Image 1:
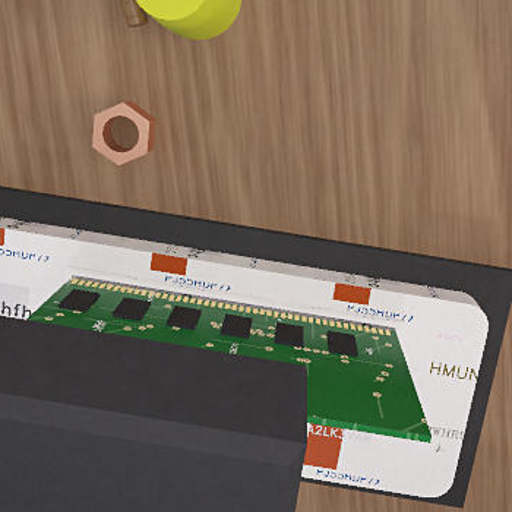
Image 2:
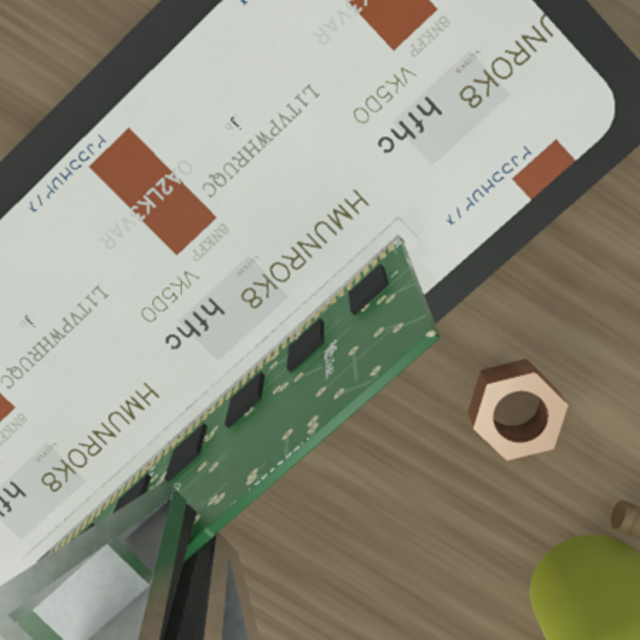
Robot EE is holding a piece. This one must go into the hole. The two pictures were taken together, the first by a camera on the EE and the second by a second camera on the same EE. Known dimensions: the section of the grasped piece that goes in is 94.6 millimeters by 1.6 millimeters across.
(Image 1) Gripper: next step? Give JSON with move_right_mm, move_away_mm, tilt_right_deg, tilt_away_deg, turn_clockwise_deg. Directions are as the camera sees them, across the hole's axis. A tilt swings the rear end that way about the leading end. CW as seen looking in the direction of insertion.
{"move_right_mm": 0.0, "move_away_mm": 0.0, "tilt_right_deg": 0, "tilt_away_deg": 0, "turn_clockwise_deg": 0}

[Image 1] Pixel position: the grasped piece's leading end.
[232, 306]

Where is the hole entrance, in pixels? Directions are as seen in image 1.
[233, 304]

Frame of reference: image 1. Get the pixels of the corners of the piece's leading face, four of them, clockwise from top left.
[78, 279], [387, 329], [386, 334], [78, 284]

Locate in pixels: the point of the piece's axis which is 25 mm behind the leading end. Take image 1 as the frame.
[221, 344]

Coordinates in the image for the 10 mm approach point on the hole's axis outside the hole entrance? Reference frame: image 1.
[229, 318]

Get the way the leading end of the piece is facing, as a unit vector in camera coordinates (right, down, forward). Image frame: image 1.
[0.04, -0.17, 0.98]

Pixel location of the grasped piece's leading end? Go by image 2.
[212, 411]

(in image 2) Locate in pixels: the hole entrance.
[213, 408]

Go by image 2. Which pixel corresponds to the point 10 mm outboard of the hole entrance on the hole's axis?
[207, 429]

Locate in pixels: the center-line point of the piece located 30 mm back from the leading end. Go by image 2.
[192, 485]

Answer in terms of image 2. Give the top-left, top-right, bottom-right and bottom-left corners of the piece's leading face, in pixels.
[43, 558], [388, 246], [394, 252], [49, 563]

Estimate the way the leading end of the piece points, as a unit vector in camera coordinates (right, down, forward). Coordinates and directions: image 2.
[0.03, -0.19, 0.98]

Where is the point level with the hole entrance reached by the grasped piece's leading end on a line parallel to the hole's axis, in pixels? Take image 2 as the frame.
[213, 407]

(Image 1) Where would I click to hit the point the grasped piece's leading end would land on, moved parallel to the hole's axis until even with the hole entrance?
[233, 304]
